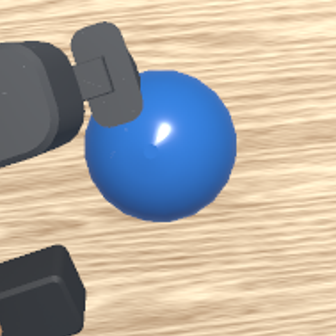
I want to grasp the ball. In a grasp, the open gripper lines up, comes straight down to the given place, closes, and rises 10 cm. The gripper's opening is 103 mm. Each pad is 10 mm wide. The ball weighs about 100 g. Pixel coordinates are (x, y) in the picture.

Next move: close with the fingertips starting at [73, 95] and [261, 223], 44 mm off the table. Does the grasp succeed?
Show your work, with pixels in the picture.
Way in: clear.
The fingers overlap it by 26 mm from their tips.
Width at the pads: 65 mm
Once gripped, the pads press on it about 10° from head-on.
Weight: about 100 g
Center of mass: [160, 145], 3 mm horizontally from the middle of where it's gripped
The pads can hold that.
Answer: Yes.
